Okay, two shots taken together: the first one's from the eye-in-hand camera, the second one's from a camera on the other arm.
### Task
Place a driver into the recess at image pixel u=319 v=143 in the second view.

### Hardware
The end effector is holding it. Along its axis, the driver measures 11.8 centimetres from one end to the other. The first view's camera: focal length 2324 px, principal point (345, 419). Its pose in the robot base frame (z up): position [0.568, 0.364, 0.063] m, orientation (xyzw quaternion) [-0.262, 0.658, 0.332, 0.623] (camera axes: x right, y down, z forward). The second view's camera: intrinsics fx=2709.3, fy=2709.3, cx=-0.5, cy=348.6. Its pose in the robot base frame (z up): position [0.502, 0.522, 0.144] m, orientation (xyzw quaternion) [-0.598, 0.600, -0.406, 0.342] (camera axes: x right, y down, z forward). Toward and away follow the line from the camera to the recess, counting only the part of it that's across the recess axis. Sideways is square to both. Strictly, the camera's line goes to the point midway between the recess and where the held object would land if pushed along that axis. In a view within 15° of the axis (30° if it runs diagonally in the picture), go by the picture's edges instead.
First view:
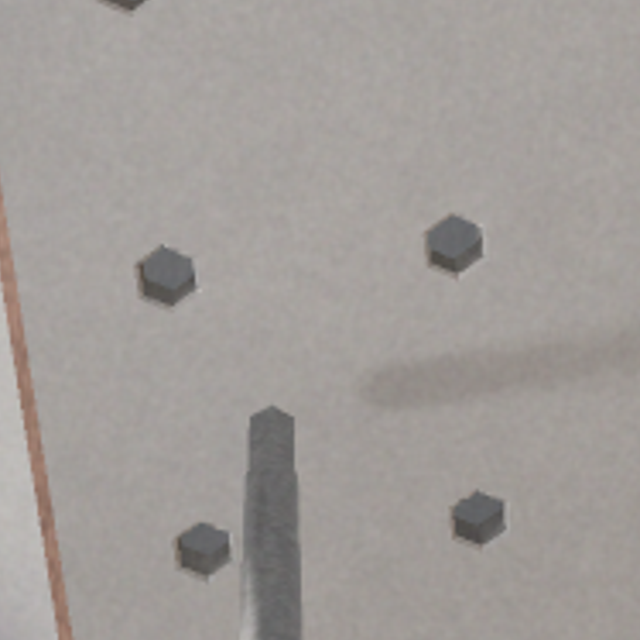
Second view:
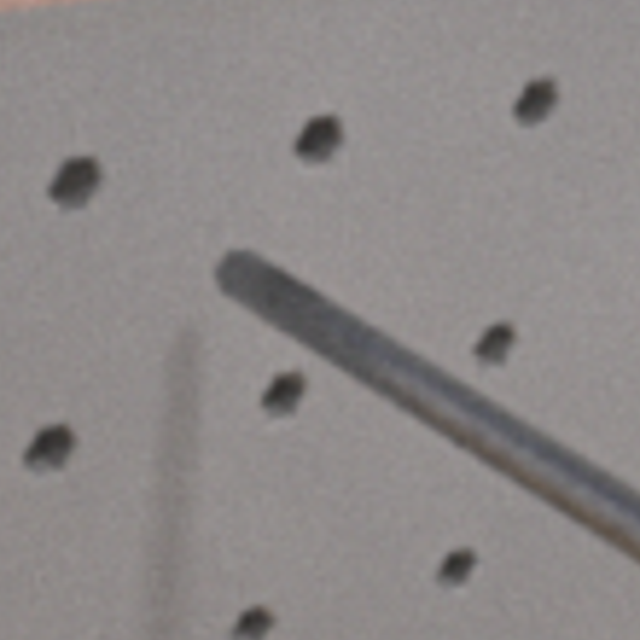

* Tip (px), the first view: (271, 427)
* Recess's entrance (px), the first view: (167, 278)
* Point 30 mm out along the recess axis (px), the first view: (152, 423)
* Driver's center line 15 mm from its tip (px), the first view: (271, 511)
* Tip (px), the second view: (232, 268)
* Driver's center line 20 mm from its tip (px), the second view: (412, 383)
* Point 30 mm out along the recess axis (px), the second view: (607, 305)
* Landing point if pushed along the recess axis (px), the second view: (194, 244)
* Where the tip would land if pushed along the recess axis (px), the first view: (270, 406)

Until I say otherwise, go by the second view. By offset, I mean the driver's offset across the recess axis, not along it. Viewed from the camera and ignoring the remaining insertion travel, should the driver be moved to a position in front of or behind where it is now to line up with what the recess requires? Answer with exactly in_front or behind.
behind

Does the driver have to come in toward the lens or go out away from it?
out

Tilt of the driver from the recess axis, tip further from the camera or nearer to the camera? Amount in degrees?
1.1° further

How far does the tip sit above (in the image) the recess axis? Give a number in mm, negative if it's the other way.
-10.9

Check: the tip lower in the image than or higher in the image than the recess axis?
Lower

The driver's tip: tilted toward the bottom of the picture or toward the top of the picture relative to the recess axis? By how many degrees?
0.2° down

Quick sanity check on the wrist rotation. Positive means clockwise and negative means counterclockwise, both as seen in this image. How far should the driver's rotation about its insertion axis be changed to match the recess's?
-6.6°

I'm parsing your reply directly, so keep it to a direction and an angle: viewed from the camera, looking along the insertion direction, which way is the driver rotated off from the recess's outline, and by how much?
clockwise 6.6°

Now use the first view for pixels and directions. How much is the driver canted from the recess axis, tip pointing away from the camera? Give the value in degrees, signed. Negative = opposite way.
-1.0

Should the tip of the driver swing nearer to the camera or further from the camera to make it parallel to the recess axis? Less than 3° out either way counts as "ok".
ok
